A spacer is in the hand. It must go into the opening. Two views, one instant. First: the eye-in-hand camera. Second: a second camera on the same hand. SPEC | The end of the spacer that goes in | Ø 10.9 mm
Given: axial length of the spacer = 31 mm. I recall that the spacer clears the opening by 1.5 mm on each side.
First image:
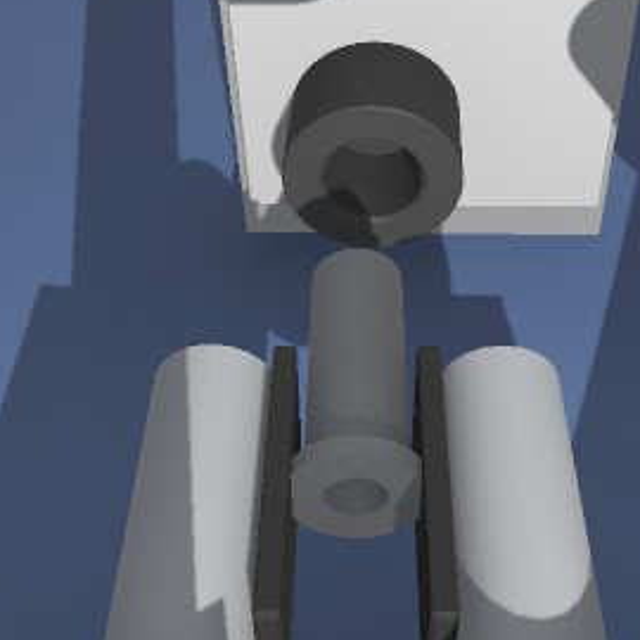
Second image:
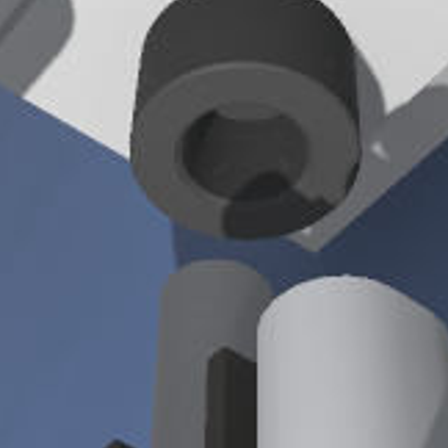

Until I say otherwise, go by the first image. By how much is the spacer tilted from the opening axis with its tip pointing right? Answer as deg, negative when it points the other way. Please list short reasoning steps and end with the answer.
Tip at [357, 281]
30 mm back along its center line: [356, 490]
If it were straight, that would be at [346, 490]
The difference has a component of 10.2 px right
At about 9.93 px/mm, that's 10.2 / 9.93 = 1.0 mm
Its rear end leans asin(1.0 / 30) = 2° that way, so its tip points left
So: -2

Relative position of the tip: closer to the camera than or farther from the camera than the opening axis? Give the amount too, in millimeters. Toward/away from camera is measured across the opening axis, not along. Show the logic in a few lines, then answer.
The first image: tip at [357, 281], opening at [372, 182]
The second image: tip at [216, 300], opening at [245, 158]
Let g be the gap along the axis, d the offset away from the first image's camera, and s the offset to the right in the first image
s ≈ -1.3 mm
In the first image it looks 12.1 mm out along the axis: 0.63 g + 0.78 d + 0.01 s = 12.1
In the second image it looks -2.3 mm across the axis (right is positive): 0.77 d + 0.63 s = -2.3
Solving: g = 21.6 mm, d = -1.9 mm
So: 1.9 mm closer
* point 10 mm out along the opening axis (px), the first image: [370, 230]
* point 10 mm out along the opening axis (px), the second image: [243, 221]
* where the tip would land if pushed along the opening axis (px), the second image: [223, 156]
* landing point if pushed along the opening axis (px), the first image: [363, 171]
